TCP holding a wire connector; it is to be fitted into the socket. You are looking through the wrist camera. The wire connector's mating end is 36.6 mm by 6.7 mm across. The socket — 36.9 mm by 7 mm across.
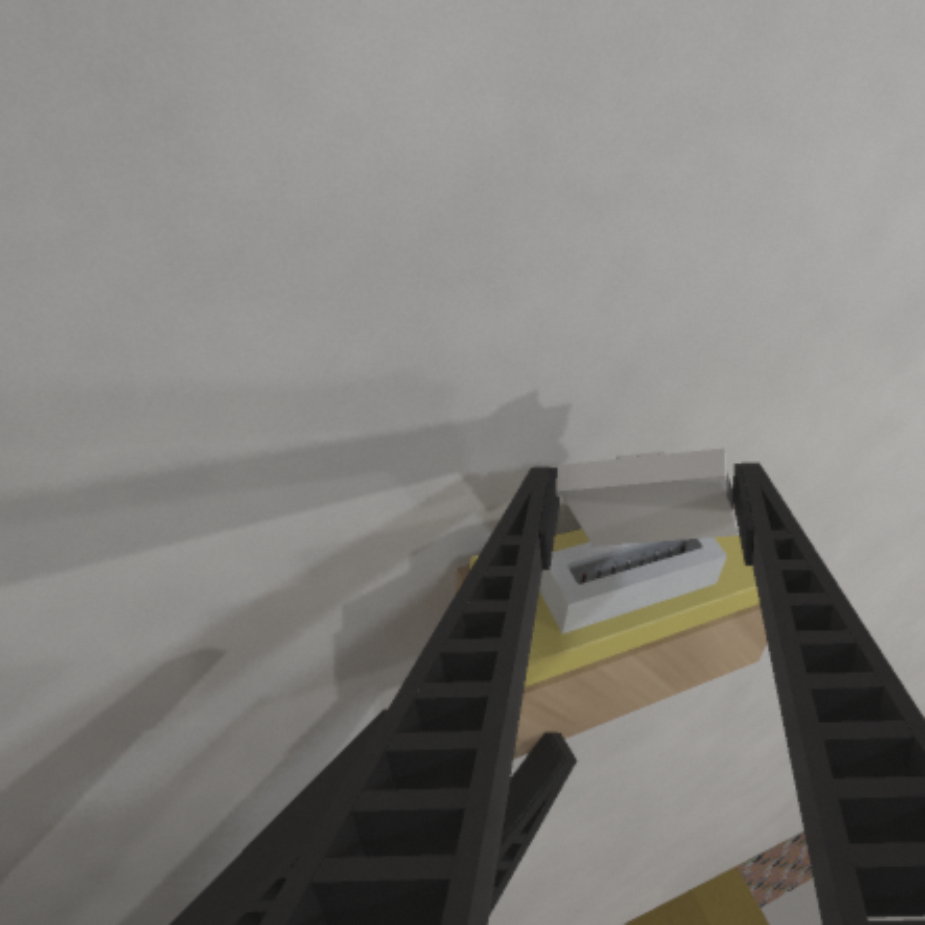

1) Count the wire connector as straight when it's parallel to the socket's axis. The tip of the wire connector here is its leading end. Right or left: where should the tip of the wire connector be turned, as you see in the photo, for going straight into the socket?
left

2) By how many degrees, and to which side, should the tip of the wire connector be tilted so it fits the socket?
22° to the left

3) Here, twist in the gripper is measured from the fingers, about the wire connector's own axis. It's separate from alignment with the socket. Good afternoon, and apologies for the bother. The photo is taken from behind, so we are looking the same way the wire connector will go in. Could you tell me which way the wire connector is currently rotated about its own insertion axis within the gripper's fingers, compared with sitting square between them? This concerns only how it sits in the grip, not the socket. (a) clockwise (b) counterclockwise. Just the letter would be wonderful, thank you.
a

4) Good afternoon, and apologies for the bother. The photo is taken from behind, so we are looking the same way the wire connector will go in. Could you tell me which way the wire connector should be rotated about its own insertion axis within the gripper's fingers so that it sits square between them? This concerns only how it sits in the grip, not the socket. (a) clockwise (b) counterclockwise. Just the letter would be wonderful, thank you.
b

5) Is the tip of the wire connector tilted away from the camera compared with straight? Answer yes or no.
yes

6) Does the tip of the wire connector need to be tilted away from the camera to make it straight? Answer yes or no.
no

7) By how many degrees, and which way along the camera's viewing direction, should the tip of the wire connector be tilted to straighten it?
19° toward the camera

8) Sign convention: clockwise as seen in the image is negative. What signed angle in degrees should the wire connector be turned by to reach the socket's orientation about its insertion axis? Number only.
33

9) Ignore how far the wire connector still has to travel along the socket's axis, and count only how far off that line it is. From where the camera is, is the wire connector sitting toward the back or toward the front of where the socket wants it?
front

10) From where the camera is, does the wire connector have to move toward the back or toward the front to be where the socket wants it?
back

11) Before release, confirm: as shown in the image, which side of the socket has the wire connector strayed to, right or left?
Right

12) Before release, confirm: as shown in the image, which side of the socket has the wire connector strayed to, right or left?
Right
